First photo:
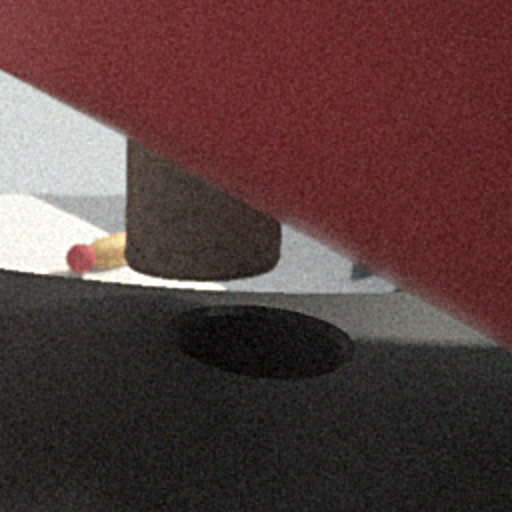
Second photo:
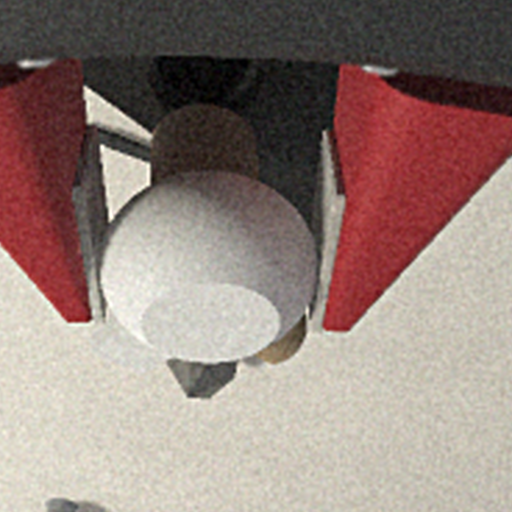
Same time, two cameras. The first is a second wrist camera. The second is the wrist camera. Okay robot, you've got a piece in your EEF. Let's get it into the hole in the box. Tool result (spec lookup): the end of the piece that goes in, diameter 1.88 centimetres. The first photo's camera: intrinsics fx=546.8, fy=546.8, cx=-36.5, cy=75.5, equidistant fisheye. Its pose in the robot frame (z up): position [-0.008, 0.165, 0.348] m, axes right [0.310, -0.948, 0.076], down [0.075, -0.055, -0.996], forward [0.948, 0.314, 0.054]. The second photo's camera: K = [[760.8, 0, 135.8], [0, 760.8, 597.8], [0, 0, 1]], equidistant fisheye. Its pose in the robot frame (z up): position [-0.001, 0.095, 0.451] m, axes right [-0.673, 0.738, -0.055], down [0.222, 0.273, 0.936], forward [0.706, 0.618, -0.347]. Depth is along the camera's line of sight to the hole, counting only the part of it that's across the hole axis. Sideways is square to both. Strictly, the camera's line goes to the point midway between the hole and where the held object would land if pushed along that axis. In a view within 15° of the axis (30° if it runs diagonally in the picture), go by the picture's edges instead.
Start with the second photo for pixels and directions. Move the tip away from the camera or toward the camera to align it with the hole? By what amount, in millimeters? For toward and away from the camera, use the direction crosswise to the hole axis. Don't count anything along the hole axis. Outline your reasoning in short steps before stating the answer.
The second photo: tip at [202, 140], hole at [209, 78]
The first photo: tip at [202, 264], hole at [261, 336]
Let g be the gap along the axis, d the offset away from the second photo's camera, and s the offset to the right in the second photo
s ≈ -1.3 mm
In the second photo it looks 11.9 mm out along the axis: 0.51 g + 0.86 d + 0.01 s = 11.9
In the first photo it looks 7.4 mm out along the axis: 0.93 g + 0.16 d - 0.32 s = 7.4
Solving: g = 5.7 mm, d = 10.5 mm
Answer: Toward, 10.5 mm
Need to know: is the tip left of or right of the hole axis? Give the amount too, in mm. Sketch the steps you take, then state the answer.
Tip at [202, 140], hole at [209, 78]
Gap along the axis ≈ 5.6 mm
Pushed straight in, it lands at [202, 124]
Its miss has a component of 7.2 px left
Scale that way ≈ 5.52 px/mm
Offset = 7.2 / 5.52 = 1.3 mm
Answer: Left, 1.3 mm
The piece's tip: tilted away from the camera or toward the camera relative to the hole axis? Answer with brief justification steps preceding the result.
Tip at [202, 140]
30 mm back along its center line: [208, 260]
If it were straight, that would be at [202, 248]
The difference has a component of 12.6 px away from the camera
At about 4.45 px/mm, that's 12.6 / 4.45 = 2.8 mm
Its rear end leans asin(2.8 / 30) = 5° that way, so its tip points toward the camera
Answer: Toward
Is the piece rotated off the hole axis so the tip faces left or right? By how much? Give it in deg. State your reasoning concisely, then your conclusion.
Tip at [202, 140]
30 mm back along its center line: [208, 260]
If it were straight, that would be at [202, 248]
The difference has a component of 5.4 px right
At about 6.35 px/mm, that's 5.4 / 6.35 = 0.9 mm
Its rear end leans asin(0.9 / 30) = 2° that way, so its tip points left
Answer: Left, 2°
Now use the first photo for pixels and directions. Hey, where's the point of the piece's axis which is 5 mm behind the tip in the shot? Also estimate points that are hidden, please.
[203, 222]
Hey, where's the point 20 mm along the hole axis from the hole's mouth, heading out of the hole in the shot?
[289, 149]
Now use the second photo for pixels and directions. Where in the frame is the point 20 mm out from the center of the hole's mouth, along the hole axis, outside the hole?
[210, 138]
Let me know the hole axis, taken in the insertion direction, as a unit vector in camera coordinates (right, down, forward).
[0.06, -0.94, 0.35]
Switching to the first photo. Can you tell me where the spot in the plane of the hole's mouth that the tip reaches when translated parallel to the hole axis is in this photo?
[195, 308]
